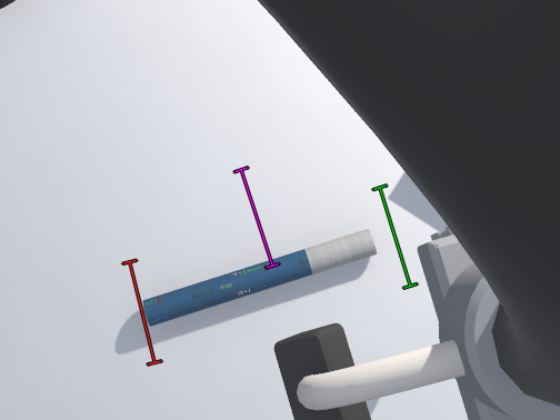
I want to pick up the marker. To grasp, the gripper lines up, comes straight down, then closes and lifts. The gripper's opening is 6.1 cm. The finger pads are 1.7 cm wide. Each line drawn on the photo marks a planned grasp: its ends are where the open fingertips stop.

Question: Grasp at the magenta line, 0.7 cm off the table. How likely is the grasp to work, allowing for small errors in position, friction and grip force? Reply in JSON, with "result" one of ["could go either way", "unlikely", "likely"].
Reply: {"result": "unlikely"}
